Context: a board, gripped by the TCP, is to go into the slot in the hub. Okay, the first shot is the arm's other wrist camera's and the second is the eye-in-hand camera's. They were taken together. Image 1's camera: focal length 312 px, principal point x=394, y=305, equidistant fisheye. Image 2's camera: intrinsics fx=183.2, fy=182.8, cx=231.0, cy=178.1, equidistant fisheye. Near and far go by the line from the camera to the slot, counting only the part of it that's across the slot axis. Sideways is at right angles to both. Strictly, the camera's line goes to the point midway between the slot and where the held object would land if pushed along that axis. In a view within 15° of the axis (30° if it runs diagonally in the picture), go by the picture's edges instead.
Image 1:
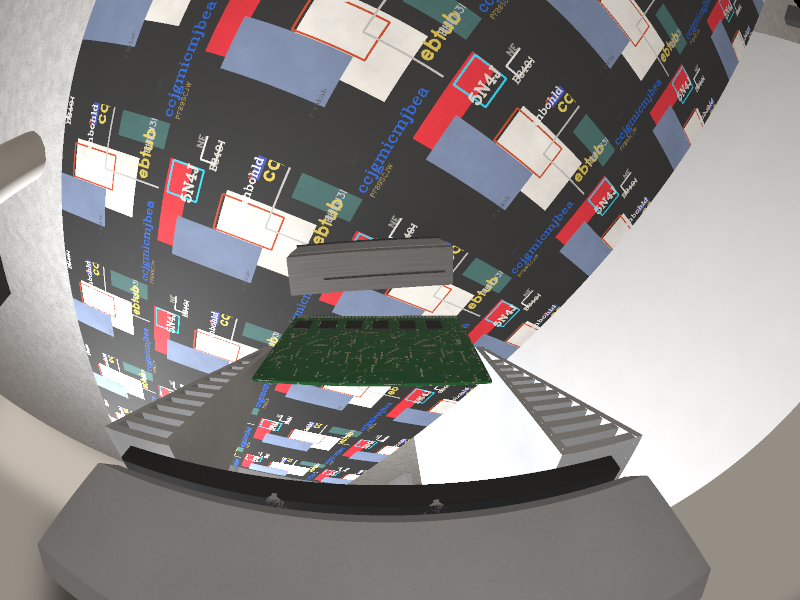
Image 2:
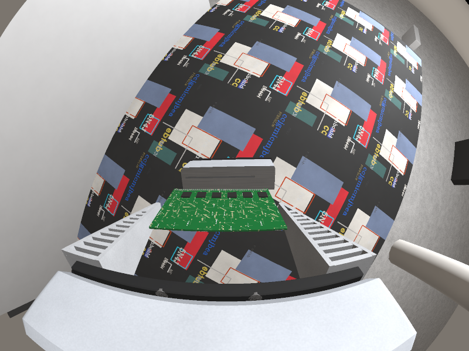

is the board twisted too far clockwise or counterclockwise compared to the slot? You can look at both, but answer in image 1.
clockwise

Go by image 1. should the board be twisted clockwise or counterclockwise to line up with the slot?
counterclockwise

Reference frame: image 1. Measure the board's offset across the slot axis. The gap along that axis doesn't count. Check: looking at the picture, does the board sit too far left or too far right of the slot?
Too far left

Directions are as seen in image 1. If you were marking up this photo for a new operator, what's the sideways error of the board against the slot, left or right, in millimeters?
Left, 12.0 mm

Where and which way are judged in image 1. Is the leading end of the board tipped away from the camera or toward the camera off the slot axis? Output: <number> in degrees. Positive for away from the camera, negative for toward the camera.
1

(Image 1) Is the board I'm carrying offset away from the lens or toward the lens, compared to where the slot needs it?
It's offset away from the lens.

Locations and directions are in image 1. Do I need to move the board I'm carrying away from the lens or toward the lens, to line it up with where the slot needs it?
I need to move it toward the lens.

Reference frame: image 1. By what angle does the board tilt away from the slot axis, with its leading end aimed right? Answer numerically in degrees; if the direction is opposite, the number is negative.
5
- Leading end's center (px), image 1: x=376, y=316
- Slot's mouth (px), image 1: x=385, y=274
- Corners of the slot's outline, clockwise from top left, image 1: x=325, y=277, x=443, y=269, x=443, y=272, x=326, y=280
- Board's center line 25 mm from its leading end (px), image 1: x=374, y=335
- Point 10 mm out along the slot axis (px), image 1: x=386, y=277
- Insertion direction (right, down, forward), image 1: [-0.11, -0.33, 0.94]
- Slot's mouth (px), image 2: x=219, y=177
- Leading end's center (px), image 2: x=220, y=189
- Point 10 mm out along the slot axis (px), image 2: x=218, y=179
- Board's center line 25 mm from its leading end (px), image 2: x=219, y=200
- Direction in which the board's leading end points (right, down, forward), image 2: [-0.02, -0.33, 0.94]
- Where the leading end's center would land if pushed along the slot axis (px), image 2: x=226, y=170
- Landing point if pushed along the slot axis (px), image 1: x=371, y=286

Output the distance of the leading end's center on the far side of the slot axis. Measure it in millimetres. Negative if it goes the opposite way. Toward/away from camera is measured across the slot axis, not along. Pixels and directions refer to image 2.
-12.1

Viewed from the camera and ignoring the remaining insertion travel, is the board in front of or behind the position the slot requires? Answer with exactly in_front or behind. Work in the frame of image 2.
in_front
